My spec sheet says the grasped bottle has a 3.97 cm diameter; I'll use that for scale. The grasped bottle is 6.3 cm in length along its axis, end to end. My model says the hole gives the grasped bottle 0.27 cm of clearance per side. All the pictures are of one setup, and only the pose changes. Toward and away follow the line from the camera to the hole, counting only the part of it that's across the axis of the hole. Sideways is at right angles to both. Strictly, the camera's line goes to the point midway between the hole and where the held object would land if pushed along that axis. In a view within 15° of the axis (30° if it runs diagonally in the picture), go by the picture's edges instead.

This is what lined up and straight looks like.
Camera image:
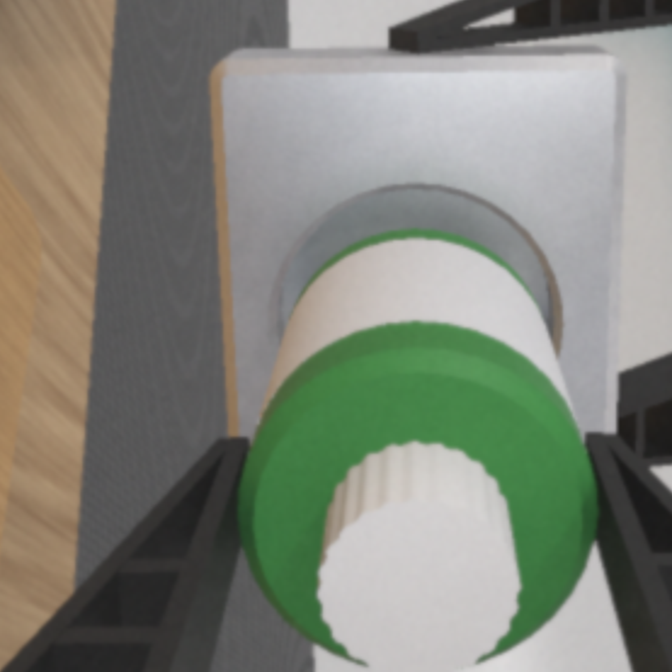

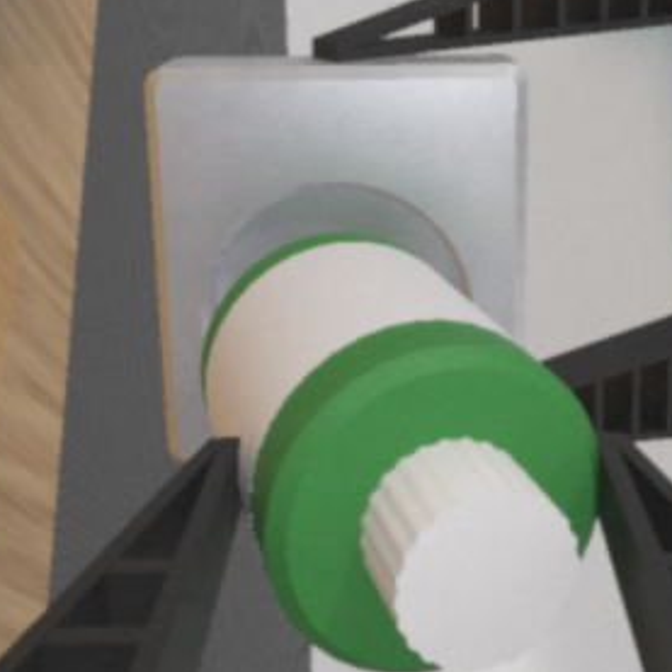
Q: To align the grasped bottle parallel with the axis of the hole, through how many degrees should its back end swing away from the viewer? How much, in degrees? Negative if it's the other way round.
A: +4
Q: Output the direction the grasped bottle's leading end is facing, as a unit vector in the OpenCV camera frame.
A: [-0.32, -0.22, 0.92]

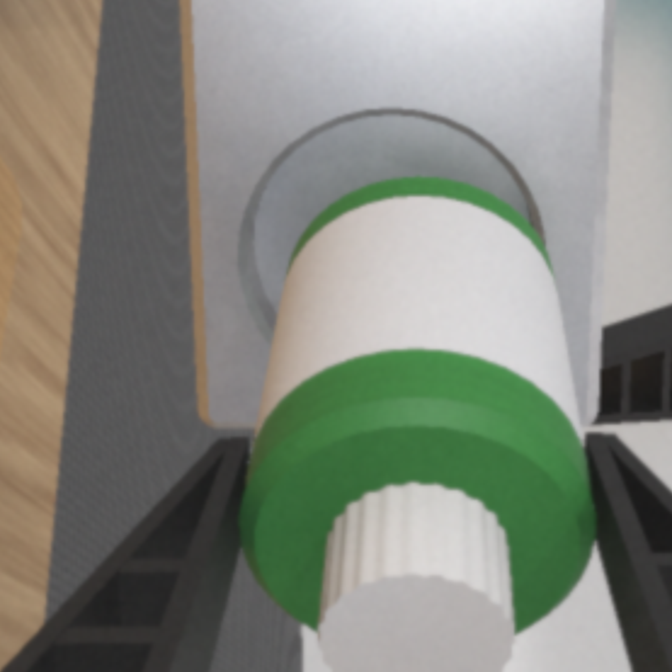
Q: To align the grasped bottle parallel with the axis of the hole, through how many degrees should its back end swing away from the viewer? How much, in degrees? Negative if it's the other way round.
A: -16
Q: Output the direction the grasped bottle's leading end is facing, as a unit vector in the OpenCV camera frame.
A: [0.01, -0.49, 0.87]

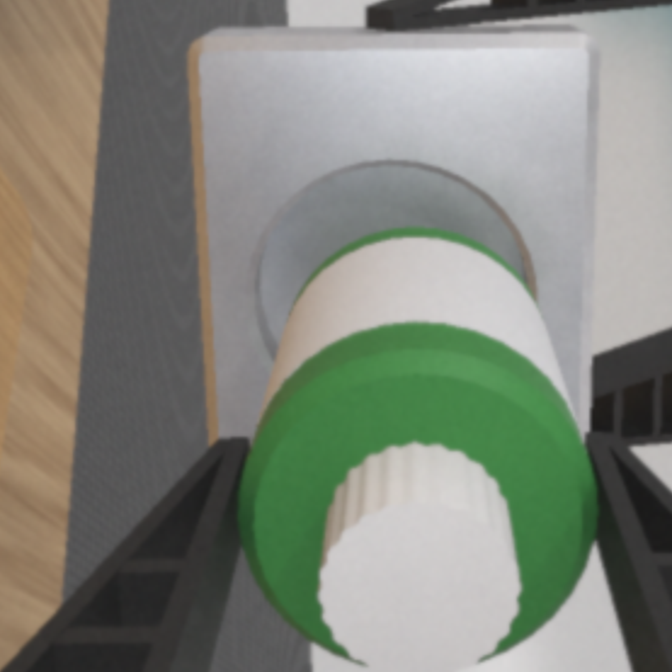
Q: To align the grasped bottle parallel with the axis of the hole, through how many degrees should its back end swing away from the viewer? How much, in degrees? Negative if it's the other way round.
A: 0
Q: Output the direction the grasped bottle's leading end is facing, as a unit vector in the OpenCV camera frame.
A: [-0.01, -0.24, 0.97]

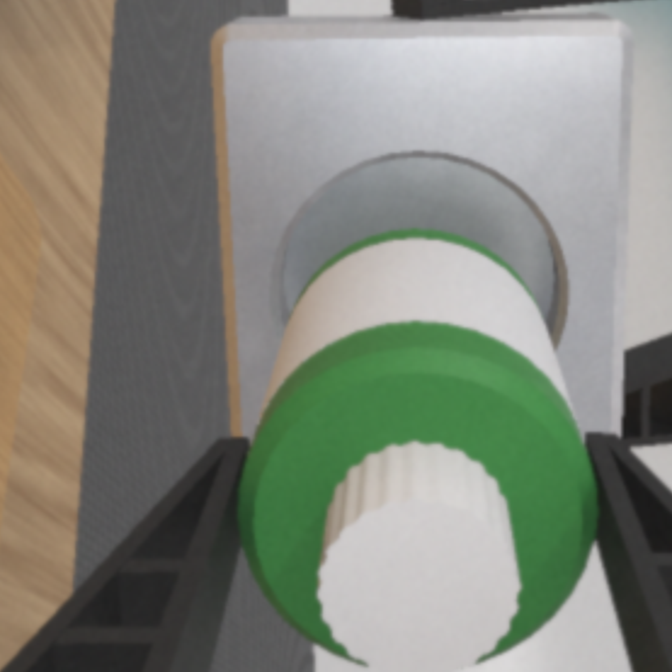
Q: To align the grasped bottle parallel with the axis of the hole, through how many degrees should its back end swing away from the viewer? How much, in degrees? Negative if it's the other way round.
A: 0
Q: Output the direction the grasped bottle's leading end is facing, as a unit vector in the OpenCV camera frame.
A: [0.00, -0.23, 0.97]

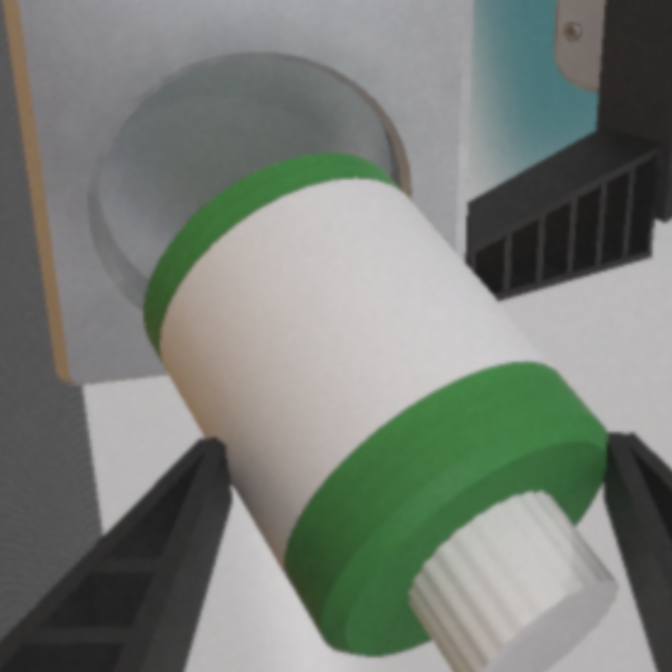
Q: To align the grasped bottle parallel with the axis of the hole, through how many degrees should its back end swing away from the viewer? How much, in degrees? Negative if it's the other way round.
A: -22
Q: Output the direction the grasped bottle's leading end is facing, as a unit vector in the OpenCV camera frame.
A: [-0.54, -0.61, 0.58]

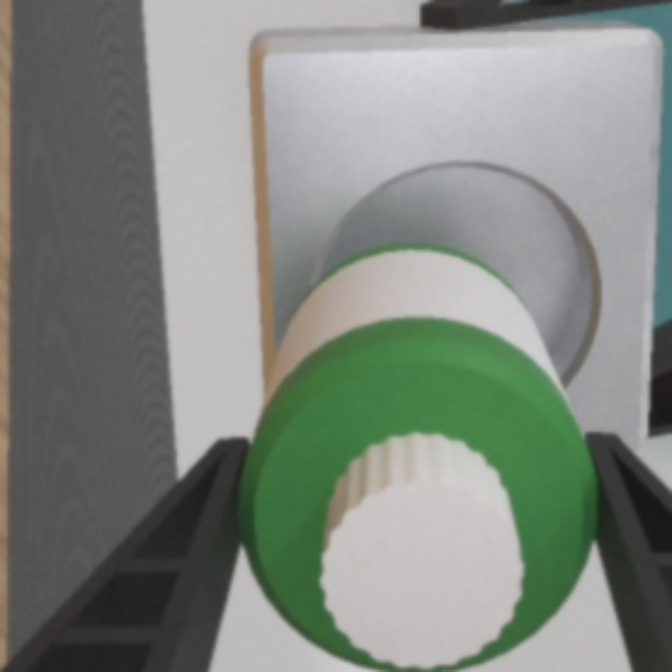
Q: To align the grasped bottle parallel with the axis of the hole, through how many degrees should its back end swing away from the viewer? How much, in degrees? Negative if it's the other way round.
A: +6
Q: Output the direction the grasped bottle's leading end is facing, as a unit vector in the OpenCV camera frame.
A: [-0.02, -0.17, 0.99]

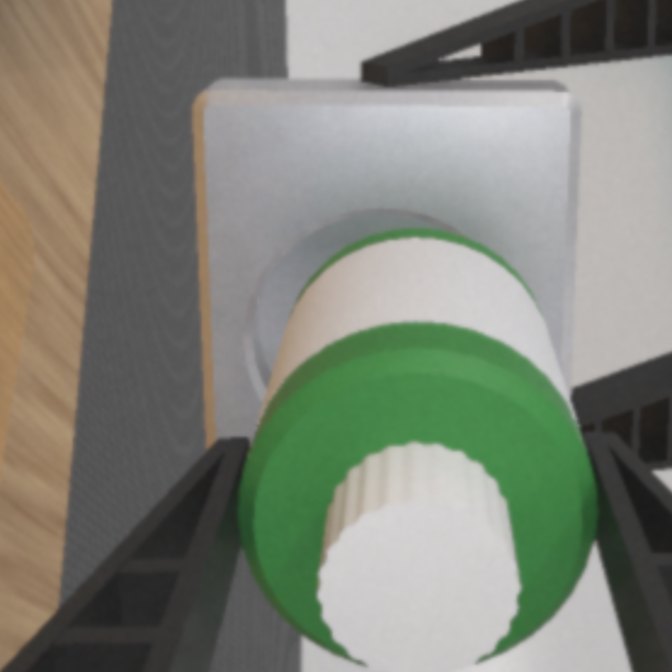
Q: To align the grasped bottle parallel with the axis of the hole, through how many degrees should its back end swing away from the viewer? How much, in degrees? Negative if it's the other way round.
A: 0
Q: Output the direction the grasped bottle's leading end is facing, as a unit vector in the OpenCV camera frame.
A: [0.00, -0.23, 0.97]
